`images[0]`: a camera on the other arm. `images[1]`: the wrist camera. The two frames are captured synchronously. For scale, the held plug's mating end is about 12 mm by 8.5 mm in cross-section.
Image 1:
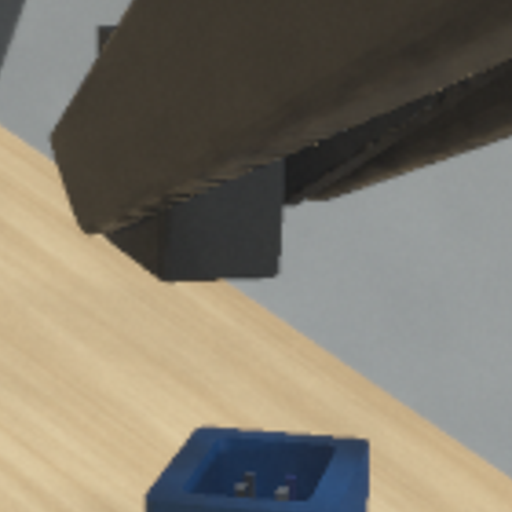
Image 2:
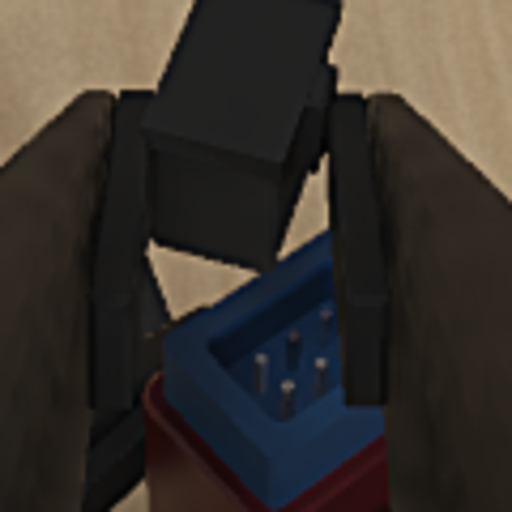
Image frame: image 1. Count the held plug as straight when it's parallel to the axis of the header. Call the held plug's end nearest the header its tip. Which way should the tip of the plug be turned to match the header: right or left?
Right
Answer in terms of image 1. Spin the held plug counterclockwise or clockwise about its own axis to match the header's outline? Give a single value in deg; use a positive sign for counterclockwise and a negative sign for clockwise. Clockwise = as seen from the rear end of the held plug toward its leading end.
-34
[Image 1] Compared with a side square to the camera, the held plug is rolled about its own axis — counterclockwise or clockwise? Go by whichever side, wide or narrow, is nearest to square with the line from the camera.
Counterclockwise
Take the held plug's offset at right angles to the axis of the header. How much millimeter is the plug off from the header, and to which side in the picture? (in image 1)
5.0 mm to the left
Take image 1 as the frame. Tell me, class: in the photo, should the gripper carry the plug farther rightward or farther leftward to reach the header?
It should carry it farther rightward.
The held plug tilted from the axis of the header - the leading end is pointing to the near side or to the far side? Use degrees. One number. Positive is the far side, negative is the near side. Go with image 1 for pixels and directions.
+1
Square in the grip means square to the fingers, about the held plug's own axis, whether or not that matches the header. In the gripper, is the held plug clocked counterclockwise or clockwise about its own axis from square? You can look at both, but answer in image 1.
Clockwise
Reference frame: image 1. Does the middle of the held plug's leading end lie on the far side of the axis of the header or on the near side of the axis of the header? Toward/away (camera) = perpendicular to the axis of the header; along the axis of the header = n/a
Near side
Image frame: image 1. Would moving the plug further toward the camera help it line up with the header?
No
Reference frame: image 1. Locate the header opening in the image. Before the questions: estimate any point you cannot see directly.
(262, 468)
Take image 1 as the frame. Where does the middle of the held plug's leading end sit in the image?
(189, 258)
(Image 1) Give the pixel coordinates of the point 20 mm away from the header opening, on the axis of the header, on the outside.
(264, 188)
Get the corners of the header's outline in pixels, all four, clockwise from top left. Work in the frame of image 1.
(219, 436), (339, 445), (308, 502), (178, 492)
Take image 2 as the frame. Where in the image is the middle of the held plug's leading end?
(236, 190)
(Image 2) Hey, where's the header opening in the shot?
(307, 337)
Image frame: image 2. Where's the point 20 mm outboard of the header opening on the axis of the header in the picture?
(317, 168)
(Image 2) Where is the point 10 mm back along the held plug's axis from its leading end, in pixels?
(242, 101)
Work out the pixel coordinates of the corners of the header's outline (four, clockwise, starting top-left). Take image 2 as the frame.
(199, 344), (334, 253), (414, 331), (279, 427)
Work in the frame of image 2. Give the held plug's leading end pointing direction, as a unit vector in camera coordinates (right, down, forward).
[-0.15, 0.64, 0.75]
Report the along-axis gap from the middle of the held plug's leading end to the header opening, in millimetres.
15.6
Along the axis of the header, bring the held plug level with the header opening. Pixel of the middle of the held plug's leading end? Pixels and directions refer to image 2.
(234, 321)
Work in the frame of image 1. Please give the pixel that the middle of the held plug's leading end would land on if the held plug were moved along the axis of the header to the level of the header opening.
(190, 477)
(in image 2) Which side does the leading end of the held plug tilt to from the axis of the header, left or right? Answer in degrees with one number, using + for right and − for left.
-1
